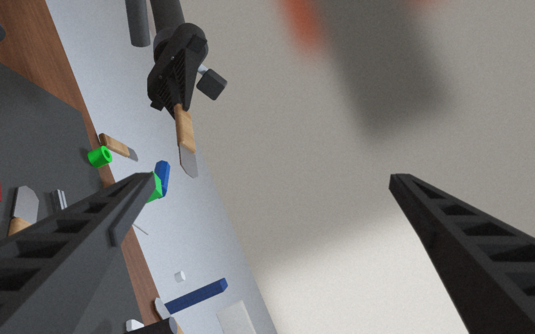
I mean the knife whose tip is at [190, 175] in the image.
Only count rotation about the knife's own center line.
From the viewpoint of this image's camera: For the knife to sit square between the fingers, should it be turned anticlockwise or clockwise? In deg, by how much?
anticlockwise, 16.5°
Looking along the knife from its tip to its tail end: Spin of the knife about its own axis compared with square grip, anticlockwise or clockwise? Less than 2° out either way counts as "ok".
clockwise
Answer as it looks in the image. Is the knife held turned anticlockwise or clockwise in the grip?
clockwise
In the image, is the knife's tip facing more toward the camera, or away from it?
toward
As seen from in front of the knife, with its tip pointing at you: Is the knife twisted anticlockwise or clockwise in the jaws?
clockwise
